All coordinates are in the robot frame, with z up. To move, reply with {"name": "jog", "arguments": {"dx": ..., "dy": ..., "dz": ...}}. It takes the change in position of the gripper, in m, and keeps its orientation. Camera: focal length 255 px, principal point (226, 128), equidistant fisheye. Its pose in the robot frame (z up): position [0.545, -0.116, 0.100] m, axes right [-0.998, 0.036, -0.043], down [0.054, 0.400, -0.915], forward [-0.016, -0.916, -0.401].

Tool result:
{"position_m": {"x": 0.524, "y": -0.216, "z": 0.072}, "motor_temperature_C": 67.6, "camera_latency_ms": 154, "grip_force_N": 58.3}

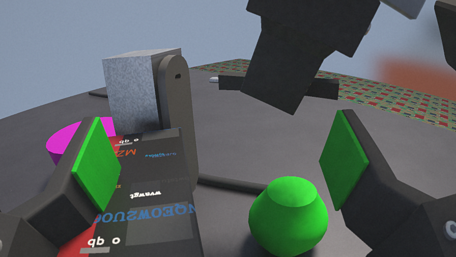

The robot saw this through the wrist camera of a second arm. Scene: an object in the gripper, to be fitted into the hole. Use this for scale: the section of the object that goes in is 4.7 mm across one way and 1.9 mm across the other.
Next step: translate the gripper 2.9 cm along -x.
{"name": "jog", "arguments": {"dx": -0.029, "dy": 0.000, "dz": 0.000}}
